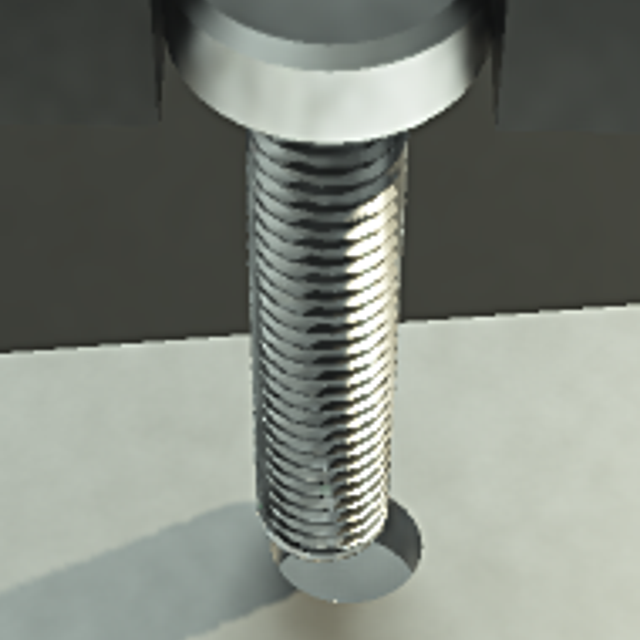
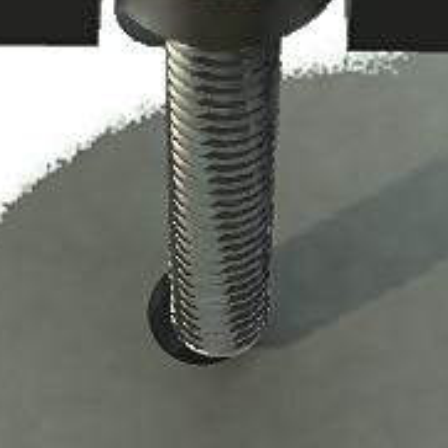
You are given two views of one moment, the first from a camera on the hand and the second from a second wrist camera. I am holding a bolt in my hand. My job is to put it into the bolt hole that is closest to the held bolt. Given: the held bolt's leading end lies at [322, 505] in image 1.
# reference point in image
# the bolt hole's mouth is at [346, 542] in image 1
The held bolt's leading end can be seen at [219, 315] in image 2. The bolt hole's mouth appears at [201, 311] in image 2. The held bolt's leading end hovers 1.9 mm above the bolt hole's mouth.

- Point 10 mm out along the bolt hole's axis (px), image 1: [351, 419]
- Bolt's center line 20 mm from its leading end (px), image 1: [324, 301]
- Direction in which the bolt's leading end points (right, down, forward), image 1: [0.00, 0.73, 0.68]
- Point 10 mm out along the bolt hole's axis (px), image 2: [199, 266]
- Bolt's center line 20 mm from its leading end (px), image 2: [221, 166]
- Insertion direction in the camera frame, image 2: [0.01, 0.57, 0.82]
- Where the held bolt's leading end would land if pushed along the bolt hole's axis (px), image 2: [219, 324]
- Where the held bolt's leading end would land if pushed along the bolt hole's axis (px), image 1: [321, 528]
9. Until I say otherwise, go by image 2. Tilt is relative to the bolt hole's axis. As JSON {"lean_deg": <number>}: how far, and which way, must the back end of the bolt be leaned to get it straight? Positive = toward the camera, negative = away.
{"lean_deg": 11.9}
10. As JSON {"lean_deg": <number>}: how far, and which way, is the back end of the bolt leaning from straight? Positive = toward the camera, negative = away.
{"lean_deg": -11.9}
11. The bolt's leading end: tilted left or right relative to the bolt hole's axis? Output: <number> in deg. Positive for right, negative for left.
-1.4
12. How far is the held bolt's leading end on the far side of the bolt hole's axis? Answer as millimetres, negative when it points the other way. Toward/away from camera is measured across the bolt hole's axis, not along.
-1
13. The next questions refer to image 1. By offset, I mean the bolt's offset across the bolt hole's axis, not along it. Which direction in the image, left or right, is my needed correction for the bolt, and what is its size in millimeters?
Right, 2 mm
